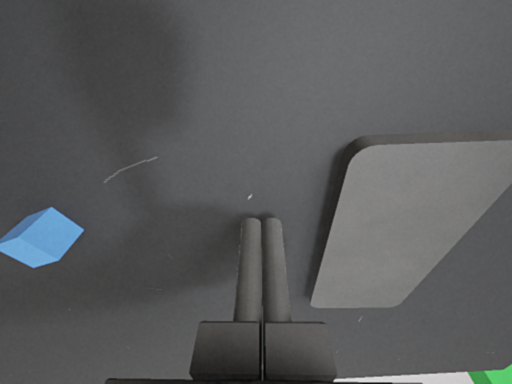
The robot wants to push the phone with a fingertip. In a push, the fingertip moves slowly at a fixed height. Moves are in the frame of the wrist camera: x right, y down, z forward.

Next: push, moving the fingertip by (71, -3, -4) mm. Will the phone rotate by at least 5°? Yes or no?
Yes

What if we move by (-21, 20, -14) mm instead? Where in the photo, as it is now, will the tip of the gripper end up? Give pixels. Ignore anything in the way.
(221, 273)

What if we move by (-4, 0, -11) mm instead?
(254, 232)
